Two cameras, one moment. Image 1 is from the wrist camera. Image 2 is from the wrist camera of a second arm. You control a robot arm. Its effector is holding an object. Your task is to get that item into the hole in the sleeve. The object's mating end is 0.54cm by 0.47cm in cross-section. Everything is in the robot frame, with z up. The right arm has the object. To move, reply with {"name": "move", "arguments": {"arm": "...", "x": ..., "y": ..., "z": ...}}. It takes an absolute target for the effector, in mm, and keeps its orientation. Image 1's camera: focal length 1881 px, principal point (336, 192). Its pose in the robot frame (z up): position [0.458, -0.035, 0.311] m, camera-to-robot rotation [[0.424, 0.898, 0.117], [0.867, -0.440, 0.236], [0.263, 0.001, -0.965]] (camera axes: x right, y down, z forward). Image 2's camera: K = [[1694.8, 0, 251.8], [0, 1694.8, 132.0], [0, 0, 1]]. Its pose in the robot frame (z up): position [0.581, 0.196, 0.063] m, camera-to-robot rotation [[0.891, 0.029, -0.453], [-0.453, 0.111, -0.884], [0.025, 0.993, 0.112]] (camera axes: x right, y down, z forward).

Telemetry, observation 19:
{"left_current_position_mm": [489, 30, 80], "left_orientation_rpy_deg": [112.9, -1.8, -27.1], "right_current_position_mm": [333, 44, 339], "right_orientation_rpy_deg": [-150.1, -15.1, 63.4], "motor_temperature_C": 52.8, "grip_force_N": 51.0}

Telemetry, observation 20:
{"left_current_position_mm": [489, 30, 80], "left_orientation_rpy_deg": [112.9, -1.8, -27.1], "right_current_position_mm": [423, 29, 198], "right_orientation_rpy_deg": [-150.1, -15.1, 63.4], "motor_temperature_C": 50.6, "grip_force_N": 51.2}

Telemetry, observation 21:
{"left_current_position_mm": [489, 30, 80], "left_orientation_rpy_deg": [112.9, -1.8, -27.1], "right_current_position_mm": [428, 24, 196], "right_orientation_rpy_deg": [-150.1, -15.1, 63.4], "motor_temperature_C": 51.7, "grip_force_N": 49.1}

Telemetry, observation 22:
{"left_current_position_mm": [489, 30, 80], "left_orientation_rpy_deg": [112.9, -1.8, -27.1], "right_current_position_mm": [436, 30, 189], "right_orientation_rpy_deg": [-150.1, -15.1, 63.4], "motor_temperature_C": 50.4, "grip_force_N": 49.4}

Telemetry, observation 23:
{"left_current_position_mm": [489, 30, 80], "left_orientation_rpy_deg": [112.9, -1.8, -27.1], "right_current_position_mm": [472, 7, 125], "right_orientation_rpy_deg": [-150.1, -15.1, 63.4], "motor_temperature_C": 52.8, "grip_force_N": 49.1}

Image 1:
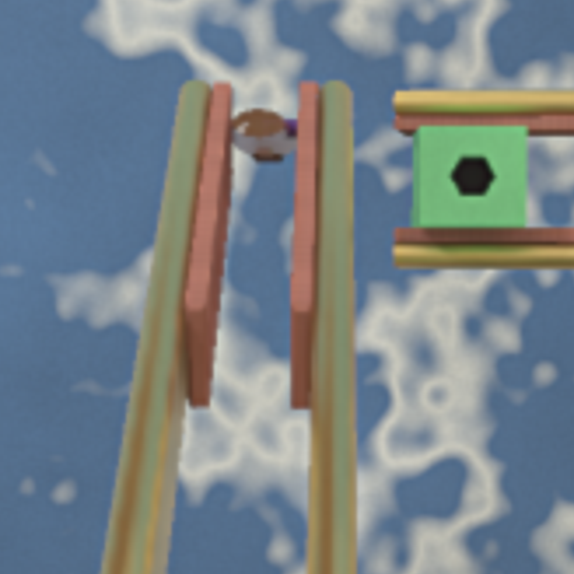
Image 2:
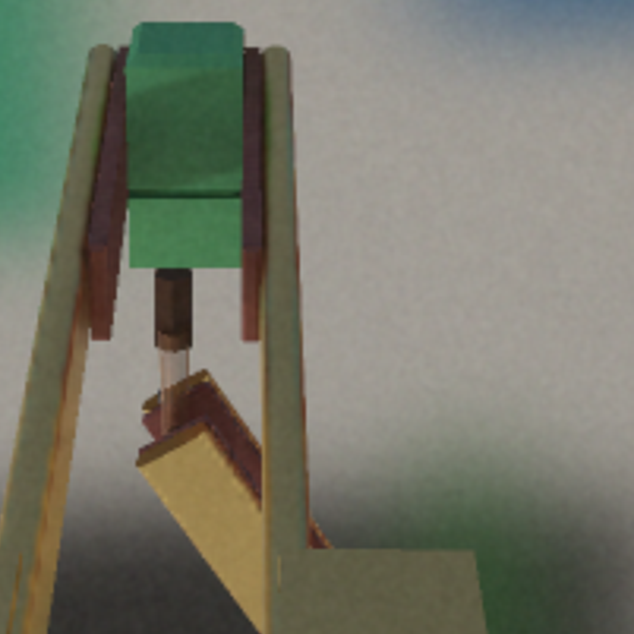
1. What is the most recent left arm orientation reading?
[112.9, -1.8, -27.1]
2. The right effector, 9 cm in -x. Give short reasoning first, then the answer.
Now at [472, 7, 125]
Move by [-90, 0, 0]
x: 472 - 90 = 382
y: 7 + 0 = 7
z: 125 + 0 = 125
Answer: {"name": "move", "arguments": {"arm": "right", "x": 382, "y": 7, "z": 125}}
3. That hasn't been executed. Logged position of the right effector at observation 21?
[428, 24, 196]
